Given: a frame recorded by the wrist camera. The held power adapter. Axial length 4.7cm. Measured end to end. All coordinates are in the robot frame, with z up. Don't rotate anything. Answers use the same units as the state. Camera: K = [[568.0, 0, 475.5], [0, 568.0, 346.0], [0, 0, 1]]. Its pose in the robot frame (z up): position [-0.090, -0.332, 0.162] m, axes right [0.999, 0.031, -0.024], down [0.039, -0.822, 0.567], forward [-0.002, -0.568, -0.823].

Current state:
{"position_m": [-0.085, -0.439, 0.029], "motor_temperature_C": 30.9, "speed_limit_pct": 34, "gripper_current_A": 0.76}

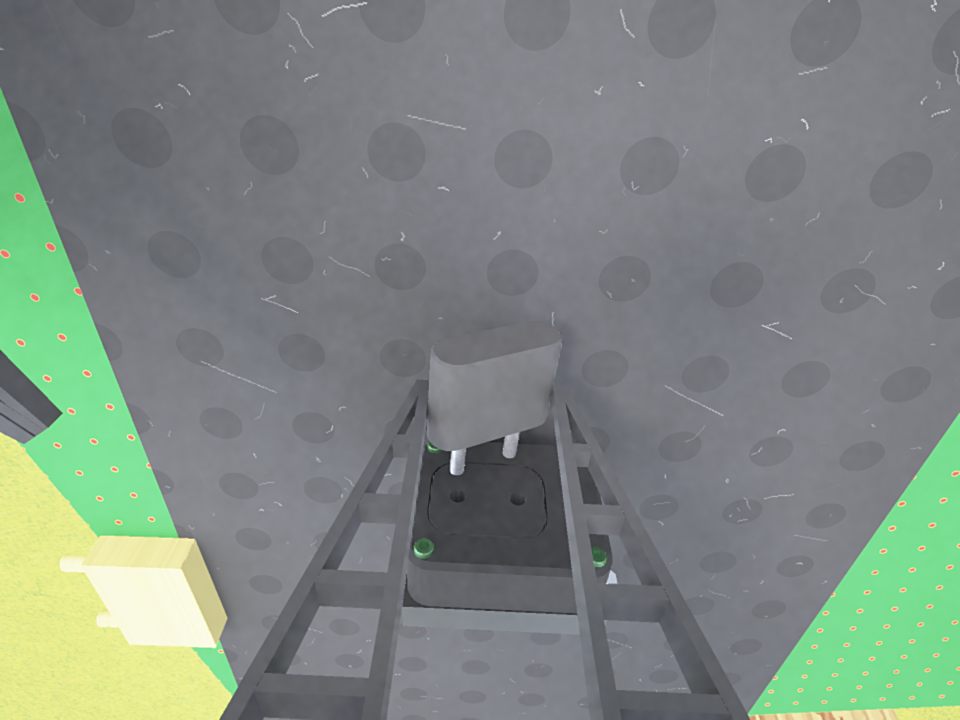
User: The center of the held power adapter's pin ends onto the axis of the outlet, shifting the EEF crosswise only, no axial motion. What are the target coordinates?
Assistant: [-0.083, -0.439, 0.036]

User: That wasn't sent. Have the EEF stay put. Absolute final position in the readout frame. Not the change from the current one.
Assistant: [-0.085, -0.439, 0.029]
